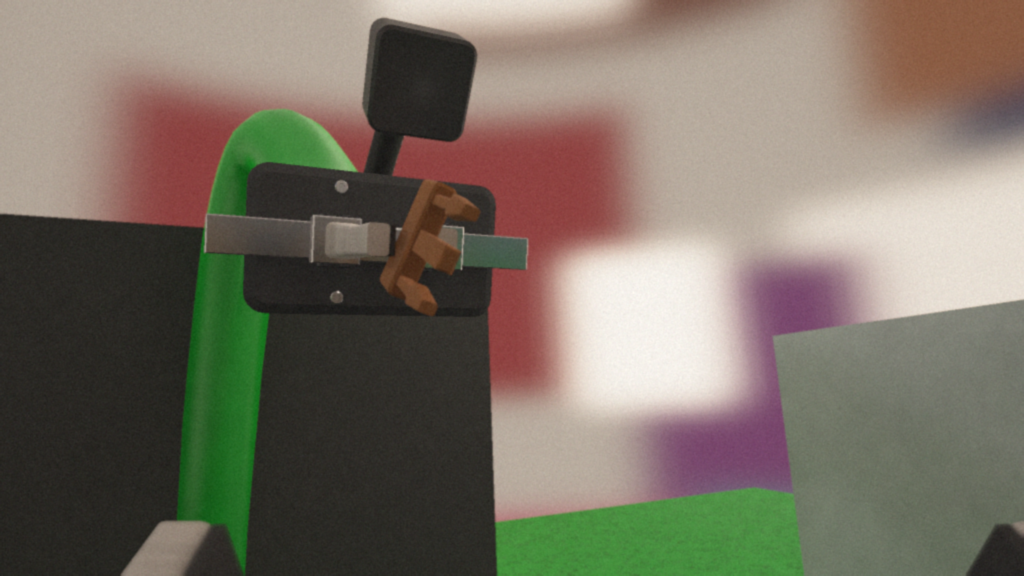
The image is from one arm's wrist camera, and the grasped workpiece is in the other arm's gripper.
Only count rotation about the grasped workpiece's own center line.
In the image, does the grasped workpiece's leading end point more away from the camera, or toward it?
toward
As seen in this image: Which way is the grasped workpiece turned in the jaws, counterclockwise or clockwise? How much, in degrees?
clockwise, 19°
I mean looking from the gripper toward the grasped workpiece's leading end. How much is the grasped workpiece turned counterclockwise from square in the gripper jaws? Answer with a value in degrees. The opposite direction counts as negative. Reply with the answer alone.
19
